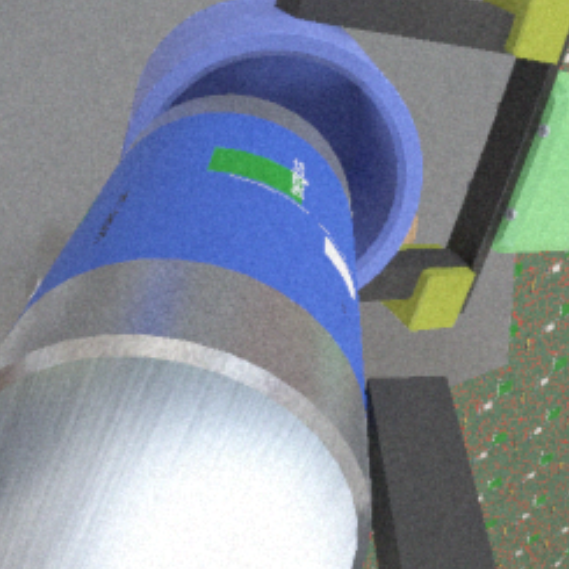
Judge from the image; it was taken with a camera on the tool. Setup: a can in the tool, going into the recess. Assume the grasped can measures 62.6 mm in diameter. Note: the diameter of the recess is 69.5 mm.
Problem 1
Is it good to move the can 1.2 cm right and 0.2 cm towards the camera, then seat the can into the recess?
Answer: Not yet. Swing the can's back end 7 degrees right, pivoting on its leading end. Then make that move, and push it straight in.
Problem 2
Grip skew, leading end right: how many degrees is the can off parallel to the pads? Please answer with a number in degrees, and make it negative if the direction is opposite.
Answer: 7
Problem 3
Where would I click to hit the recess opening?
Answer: [272, 183]
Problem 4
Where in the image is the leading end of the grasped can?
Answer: [231, 207]
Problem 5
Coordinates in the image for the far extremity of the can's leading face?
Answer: [248, 305]
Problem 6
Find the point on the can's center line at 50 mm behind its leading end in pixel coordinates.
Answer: [210, 290]
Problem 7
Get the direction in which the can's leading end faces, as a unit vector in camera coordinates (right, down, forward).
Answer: [0.12, -0.29, 0.95]
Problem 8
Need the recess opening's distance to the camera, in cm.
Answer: 25.1 cm
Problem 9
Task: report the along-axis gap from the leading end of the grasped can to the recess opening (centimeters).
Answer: 0.6 cm
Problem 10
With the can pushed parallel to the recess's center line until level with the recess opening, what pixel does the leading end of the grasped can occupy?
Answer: [230, 199]
